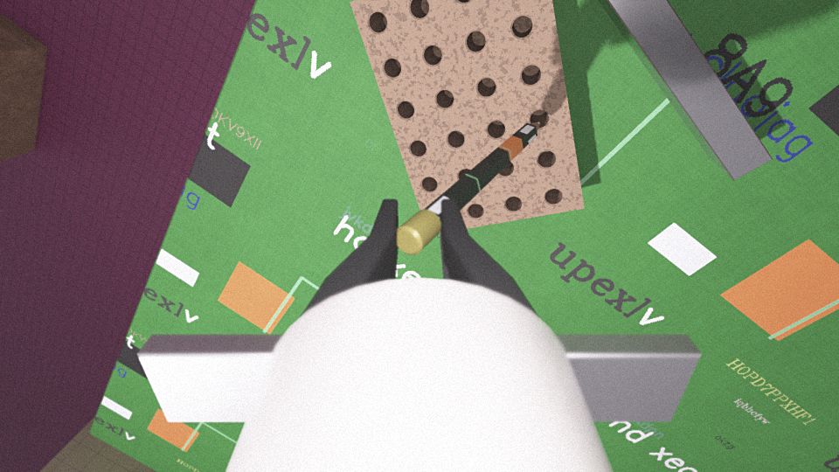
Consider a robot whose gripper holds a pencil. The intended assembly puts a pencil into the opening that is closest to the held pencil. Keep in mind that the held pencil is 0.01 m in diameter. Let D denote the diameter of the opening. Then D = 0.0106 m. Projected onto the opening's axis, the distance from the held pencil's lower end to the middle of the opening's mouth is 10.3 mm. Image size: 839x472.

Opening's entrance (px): (539, 119)
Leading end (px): (538, 122)
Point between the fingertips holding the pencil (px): (419, 221)
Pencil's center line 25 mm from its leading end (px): (525, 134)
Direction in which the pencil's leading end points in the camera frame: [0.48, -0.44, 0.75]
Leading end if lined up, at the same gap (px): (539, 124)
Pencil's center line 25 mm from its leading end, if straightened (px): (539, 136)
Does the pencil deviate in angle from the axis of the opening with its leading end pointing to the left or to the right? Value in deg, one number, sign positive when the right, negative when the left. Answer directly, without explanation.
16.6
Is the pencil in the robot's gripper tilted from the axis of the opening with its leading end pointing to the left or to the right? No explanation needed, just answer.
Right
